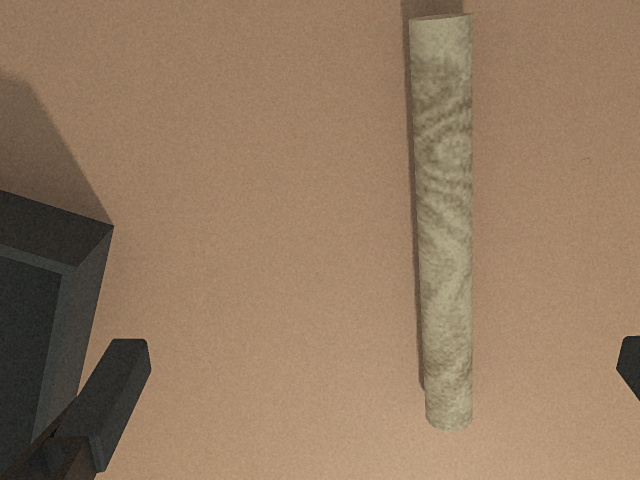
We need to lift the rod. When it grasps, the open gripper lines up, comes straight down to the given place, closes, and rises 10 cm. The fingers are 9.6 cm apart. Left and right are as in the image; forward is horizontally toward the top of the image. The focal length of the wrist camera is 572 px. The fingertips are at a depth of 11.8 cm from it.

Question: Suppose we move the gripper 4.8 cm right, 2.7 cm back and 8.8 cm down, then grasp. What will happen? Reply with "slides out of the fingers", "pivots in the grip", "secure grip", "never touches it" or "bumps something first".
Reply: secure grip

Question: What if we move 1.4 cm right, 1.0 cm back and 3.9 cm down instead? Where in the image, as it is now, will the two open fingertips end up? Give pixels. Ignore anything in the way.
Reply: [245, 303] and [596, 300]

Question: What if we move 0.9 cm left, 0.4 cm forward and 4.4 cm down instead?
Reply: [160, 247] and [511, 244]
